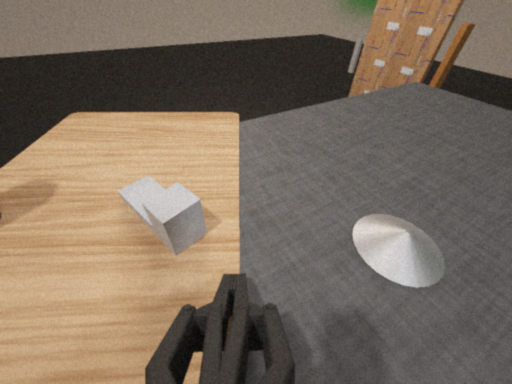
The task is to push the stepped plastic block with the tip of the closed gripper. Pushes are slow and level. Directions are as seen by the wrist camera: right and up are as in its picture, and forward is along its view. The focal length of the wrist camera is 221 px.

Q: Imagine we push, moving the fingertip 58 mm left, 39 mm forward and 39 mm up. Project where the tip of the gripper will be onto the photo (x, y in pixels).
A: (176, 226)

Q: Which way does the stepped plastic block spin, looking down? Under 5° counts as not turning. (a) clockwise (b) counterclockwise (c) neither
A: c

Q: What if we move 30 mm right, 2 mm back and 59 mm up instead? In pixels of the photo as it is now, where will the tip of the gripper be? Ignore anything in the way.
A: (274, 208)

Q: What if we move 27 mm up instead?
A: (234, 250)
